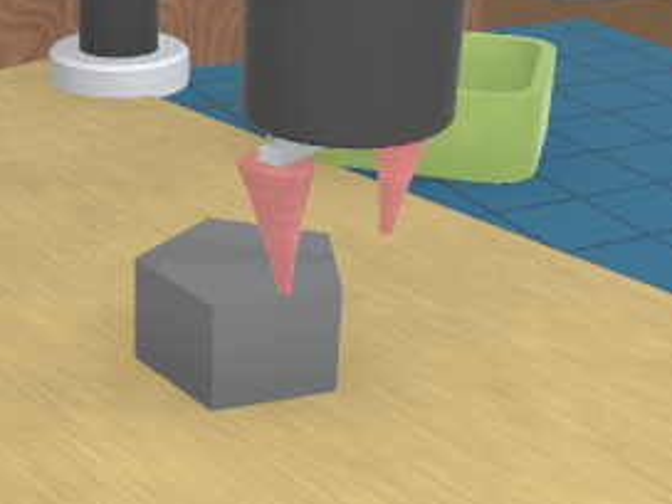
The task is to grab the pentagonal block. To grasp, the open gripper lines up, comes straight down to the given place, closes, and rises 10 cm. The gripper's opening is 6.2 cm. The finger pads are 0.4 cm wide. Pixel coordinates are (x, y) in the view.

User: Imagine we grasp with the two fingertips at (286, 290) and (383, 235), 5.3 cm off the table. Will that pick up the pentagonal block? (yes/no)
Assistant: no
